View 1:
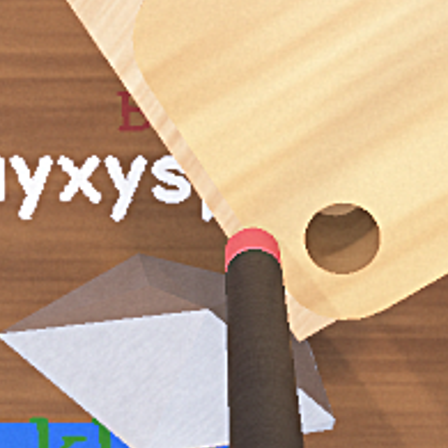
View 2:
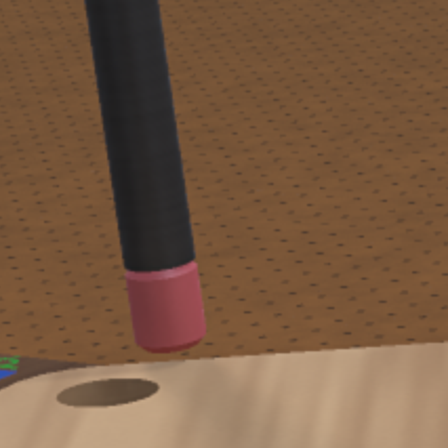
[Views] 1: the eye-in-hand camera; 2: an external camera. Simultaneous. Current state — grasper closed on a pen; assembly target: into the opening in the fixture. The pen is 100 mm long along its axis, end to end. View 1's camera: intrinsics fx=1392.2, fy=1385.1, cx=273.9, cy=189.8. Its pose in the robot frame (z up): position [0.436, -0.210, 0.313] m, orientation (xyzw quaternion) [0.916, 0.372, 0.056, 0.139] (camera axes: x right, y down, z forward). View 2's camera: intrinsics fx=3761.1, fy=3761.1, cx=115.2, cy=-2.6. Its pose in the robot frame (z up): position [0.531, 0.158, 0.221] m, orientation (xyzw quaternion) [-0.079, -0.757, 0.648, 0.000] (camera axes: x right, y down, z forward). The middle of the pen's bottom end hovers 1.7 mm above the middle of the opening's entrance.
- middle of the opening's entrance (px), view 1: (342, 238)
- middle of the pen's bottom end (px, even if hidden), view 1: (252, 251)
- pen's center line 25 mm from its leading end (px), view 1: (257, 316)
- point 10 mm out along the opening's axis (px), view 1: (345, 261)
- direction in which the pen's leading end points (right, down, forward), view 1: [-0.04, -0.32, 0.95]
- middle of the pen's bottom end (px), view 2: (171, 345)
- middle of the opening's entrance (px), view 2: (107, 392)
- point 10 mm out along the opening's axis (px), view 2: (98, 306)
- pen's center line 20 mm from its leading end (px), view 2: (147, 178)
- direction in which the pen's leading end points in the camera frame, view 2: [0.14, 0.97, 0.18]
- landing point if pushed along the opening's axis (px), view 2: (173, 359)
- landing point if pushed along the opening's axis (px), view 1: (252, 247)
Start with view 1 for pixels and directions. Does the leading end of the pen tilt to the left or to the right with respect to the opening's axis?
left
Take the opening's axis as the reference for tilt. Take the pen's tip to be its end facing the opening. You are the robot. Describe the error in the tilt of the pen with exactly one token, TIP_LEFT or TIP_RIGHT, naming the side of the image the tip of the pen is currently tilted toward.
TIP_LEFT
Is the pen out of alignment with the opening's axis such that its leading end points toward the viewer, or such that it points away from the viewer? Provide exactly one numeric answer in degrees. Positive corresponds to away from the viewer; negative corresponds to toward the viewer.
-1
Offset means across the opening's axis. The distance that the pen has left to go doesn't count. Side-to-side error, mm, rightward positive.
-14.0 mm
